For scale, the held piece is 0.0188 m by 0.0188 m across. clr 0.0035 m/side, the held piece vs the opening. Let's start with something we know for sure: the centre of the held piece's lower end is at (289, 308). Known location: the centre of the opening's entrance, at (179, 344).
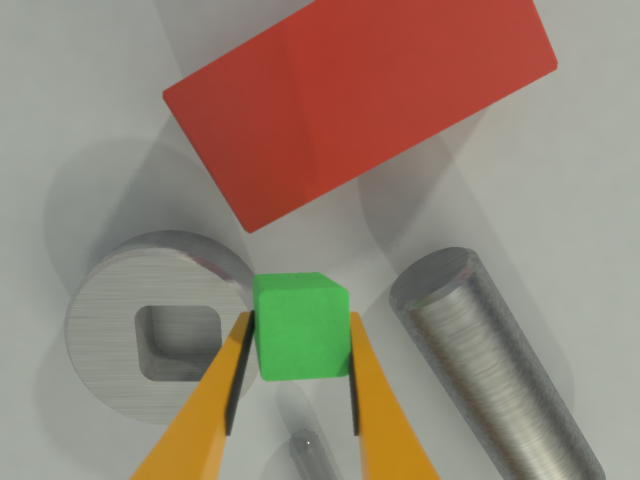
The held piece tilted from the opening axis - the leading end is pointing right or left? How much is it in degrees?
Left, 3 degrees

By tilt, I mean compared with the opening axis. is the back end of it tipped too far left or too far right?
right

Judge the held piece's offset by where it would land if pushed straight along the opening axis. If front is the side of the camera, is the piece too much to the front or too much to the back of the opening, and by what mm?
Too much to the front, 29.9 mm.

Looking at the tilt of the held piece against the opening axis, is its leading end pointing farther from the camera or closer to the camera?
Farther

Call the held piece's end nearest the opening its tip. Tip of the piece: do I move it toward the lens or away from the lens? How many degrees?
Toward the lens, 18°

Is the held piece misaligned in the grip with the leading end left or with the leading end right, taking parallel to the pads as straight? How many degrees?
Left, 8 degrees

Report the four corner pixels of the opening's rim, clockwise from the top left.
(132, 305), (219, 305), (224, 381), (140, 381)

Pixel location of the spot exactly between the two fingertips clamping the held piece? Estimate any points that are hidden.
(299, 318)

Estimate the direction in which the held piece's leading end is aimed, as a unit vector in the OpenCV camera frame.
[-0.15, -0.04, 0.99]

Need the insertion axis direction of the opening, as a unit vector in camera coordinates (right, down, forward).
[0.00, -0.31, 0.95]

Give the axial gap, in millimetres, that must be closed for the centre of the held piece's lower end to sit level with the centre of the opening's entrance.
17.4 mm

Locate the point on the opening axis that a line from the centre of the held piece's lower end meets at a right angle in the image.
(165, 374)

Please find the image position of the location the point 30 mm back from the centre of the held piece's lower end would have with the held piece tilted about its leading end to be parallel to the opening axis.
(282, 367)

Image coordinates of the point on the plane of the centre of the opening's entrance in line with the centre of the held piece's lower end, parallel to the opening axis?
(292, 283)

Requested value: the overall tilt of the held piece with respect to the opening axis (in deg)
18 degrees
